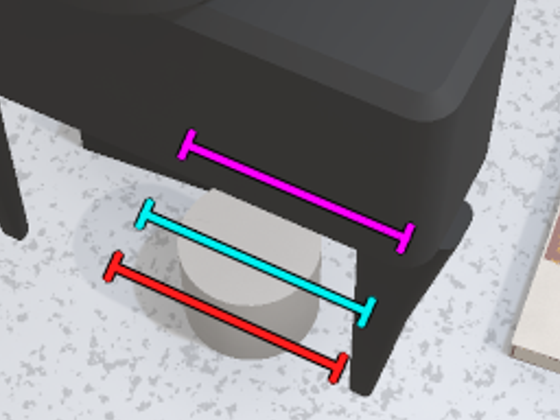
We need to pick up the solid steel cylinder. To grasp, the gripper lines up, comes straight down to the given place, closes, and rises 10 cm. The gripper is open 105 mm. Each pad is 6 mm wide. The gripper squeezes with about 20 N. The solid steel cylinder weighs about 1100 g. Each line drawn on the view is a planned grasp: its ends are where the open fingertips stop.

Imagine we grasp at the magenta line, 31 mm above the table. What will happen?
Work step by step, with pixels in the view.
Open fingertips: (186, 144) and (405, 238)
Way in: clear.
Between the pads: nothing. They close 8 mm to the side of it.
Answer: The fingers miss it, and close on air.
